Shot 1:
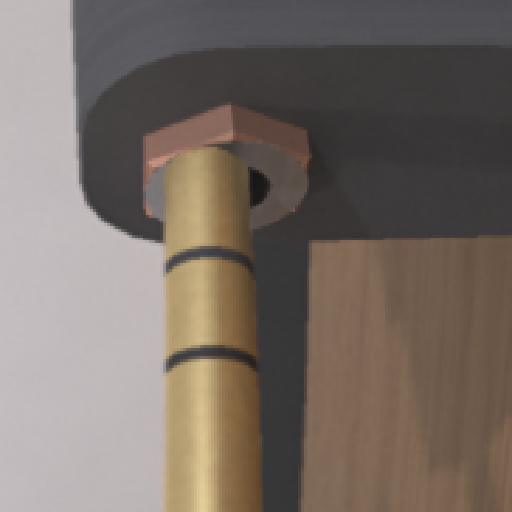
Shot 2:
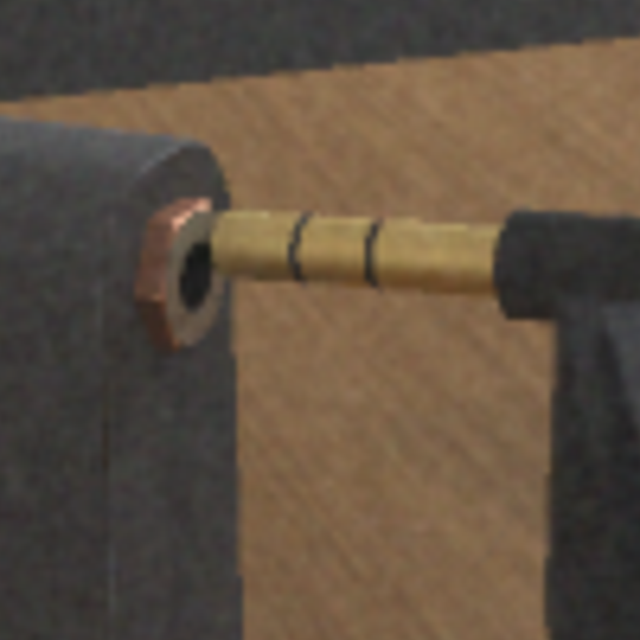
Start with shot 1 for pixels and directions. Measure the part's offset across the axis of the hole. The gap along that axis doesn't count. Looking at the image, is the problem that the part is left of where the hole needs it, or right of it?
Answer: It's left of it.
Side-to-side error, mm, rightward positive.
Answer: -1.4 mm
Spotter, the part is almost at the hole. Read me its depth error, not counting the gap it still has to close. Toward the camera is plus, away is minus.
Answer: +4.3 mm
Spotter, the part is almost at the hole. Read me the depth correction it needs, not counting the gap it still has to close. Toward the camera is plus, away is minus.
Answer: -4.3 mm
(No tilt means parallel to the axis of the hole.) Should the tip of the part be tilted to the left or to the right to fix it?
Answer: The tip should be tilted to the left.
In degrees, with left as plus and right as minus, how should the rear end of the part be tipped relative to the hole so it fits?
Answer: -4°
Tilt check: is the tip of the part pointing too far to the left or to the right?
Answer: right
